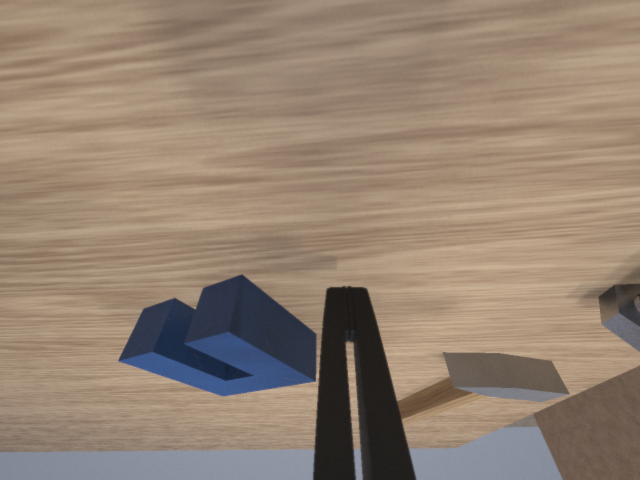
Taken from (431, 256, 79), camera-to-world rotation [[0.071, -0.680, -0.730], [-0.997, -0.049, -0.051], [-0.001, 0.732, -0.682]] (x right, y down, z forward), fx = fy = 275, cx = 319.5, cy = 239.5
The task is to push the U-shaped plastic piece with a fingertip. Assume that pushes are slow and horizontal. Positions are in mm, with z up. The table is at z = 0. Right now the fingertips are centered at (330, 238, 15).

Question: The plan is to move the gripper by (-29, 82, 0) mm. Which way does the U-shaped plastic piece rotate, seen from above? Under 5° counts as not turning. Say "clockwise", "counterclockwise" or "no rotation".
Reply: counterclockwise

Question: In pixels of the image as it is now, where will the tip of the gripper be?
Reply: (172, 317)

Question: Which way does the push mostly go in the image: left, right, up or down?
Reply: left
